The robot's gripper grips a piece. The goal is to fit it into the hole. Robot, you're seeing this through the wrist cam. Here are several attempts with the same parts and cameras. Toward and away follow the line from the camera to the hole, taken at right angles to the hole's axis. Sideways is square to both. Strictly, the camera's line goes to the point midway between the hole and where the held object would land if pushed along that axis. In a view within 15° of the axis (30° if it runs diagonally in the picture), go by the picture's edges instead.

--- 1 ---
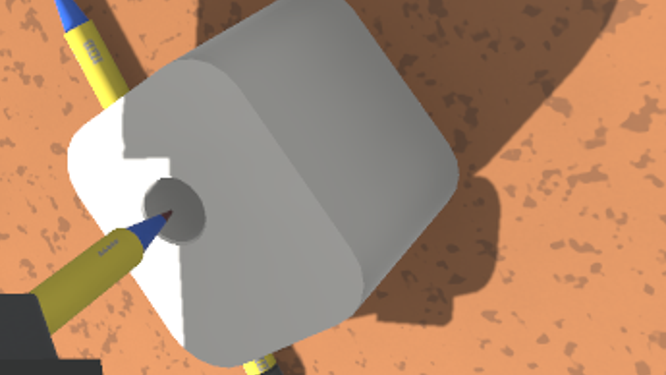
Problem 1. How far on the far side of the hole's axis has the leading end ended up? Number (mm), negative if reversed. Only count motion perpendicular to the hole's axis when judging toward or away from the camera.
0.0
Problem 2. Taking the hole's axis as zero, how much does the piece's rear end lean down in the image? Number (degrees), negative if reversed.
0
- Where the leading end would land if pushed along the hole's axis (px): (172, 211)

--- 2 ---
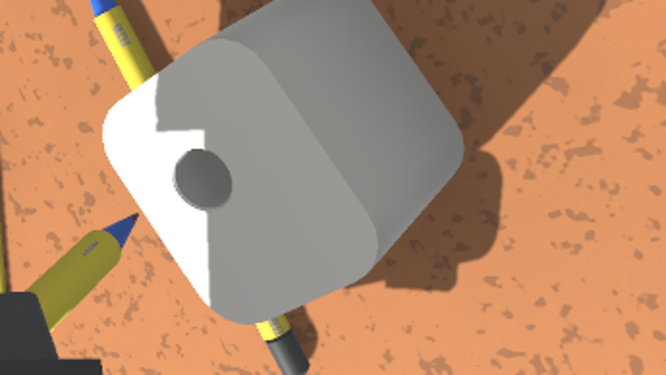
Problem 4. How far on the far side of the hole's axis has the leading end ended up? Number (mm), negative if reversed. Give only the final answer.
1.6
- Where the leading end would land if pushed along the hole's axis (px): (189, 175)

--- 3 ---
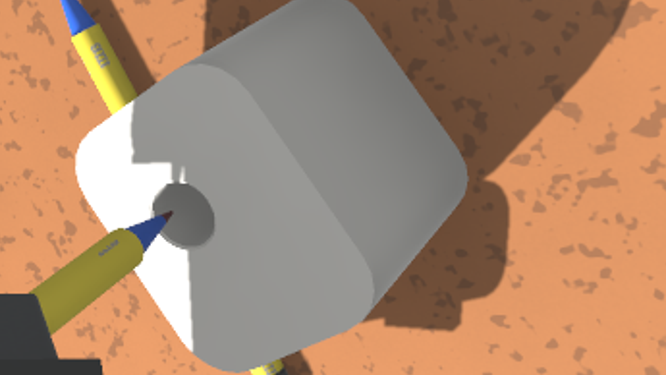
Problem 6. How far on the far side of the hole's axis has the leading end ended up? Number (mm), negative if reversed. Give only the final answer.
0.6
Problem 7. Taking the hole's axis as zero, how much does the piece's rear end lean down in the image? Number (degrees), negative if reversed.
0
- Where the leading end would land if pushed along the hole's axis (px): (173, 210)
